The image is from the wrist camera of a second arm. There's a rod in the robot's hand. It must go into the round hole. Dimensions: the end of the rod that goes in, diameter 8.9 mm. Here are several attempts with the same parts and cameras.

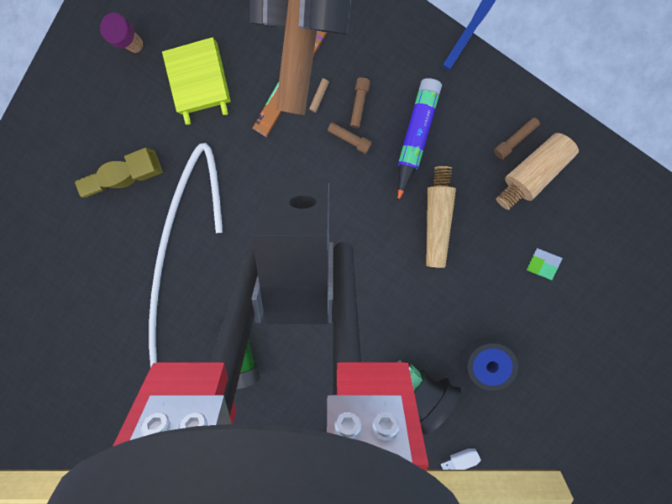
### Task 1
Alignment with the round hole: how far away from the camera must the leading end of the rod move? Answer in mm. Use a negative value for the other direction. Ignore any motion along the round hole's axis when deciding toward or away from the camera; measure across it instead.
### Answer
-1.9
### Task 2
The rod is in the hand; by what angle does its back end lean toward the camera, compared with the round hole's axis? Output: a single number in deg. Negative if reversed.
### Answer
-14
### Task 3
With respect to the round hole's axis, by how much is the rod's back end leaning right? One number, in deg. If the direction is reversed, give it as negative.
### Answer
+12
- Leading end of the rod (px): [290, 112]
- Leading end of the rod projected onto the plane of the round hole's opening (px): [296, 199]
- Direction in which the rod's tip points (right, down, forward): [-0.18, 0.91, 0.37]
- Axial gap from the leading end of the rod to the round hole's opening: 29.9 mm

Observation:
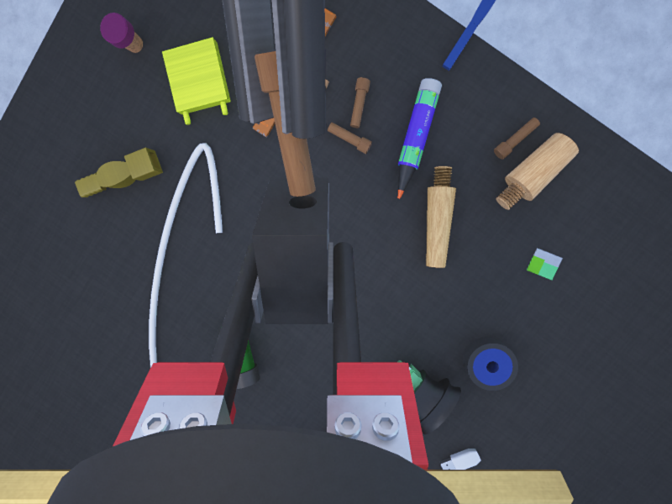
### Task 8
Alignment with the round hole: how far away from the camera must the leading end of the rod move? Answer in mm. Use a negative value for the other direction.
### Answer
-0.2
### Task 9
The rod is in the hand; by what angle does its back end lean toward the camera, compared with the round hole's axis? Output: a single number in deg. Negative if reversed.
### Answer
-8
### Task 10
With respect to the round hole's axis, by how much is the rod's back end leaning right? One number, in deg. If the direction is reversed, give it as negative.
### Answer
-8
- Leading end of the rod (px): [302, 191]
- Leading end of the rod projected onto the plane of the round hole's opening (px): [303, 201]
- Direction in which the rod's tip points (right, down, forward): [0.14, 0.86, 0.49]
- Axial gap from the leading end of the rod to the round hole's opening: 3.9 mm

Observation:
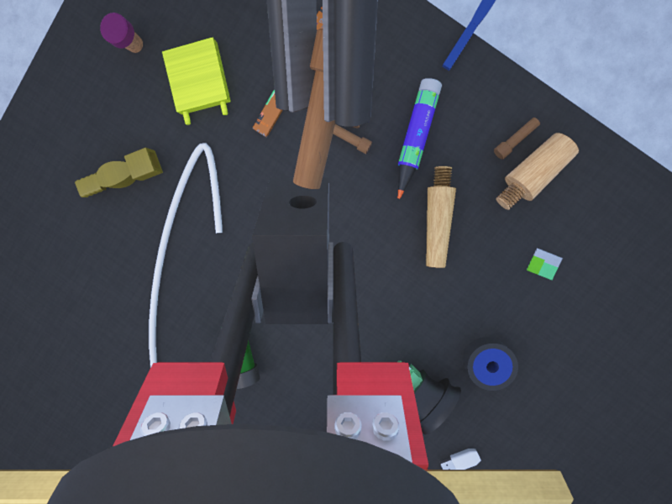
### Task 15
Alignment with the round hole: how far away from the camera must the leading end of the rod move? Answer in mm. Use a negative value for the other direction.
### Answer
+6.5
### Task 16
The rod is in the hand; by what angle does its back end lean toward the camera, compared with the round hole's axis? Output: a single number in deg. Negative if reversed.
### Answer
-11
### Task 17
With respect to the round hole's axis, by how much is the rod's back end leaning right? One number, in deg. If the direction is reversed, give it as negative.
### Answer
+15
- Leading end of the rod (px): [306, 184]
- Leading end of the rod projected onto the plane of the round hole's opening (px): [307, 211]
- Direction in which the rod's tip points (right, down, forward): [-0.24, 0.88, 0.41]
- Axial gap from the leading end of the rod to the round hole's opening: 9.7 mm

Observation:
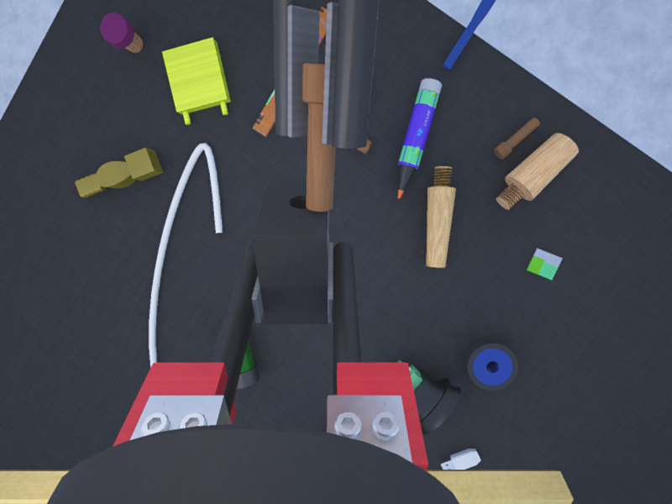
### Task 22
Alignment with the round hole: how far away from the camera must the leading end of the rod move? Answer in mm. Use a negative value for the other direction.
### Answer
+5.8
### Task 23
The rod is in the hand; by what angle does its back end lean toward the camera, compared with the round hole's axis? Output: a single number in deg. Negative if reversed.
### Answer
-10
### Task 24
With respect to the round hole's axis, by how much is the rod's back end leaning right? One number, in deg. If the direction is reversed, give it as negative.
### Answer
+4
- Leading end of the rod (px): [319, 207]
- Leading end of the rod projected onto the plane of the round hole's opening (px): [319, 209]
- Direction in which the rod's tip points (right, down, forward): [-0.05, 0.89, 0.45]
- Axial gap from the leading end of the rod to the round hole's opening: 1.0 mm

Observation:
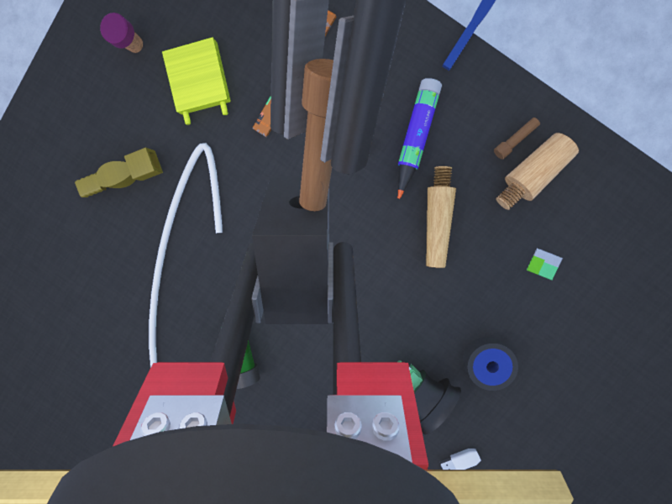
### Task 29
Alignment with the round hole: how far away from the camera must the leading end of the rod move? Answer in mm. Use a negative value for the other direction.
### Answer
+6.7
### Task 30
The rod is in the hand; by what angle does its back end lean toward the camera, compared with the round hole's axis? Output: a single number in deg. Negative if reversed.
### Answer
+11
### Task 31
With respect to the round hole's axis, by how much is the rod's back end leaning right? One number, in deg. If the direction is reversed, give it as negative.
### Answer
+7
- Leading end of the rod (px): [312, 202]
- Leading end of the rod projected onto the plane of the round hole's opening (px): [313, 211]
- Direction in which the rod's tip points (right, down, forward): [-0.14, 0.67, 0.73]
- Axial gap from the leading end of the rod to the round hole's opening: 3.3 mm
